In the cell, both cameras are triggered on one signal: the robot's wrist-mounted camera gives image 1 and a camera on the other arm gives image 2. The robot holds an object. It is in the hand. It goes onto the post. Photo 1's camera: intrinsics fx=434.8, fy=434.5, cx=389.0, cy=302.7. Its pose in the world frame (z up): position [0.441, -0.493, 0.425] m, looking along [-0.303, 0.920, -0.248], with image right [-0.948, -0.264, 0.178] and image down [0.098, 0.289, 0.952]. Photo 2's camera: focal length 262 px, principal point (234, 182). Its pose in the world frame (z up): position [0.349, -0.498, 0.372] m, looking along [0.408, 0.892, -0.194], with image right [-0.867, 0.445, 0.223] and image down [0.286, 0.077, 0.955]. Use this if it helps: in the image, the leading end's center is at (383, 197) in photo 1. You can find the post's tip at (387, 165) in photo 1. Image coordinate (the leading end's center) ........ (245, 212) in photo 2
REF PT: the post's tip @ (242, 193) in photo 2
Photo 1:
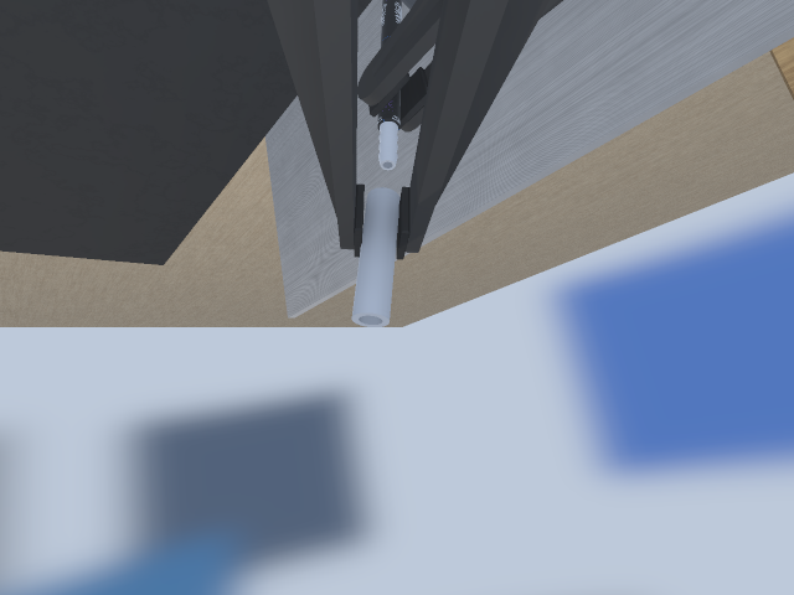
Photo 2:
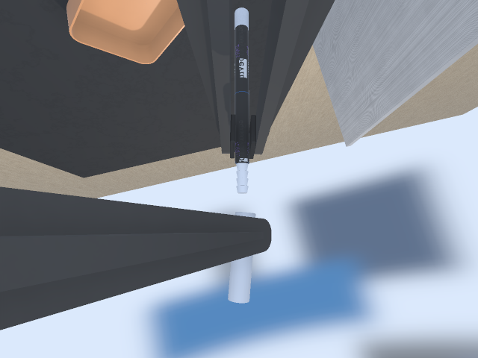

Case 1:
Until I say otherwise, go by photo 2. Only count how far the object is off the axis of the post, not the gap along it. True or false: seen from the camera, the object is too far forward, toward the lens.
False

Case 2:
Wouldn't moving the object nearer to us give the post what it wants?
Yes

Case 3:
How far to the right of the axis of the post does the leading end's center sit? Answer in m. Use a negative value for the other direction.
0.001

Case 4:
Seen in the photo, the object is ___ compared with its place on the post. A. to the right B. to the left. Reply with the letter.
A

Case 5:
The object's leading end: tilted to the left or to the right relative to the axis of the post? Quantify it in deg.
right, 5°

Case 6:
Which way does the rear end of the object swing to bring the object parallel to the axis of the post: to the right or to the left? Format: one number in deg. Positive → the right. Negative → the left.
5

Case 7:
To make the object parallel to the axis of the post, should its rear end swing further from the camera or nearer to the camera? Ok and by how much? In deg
0°
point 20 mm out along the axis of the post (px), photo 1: (386, 223)
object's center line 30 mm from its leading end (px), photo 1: (374, 287)
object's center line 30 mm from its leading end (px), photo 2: (240, 277)
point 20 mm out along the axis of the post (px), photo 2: (242, 236)
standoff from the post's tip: 0.009 m
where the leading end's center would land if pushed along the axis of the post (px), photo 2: (245, 193)
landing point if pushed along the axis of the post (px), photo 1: (384, 172)

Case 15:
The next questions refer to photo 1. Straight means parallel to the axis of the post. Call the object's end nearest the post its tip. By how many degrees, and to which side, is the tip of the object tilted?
4° to the right

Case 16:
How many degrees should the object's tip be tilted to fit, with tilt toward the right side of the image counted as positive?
-4°
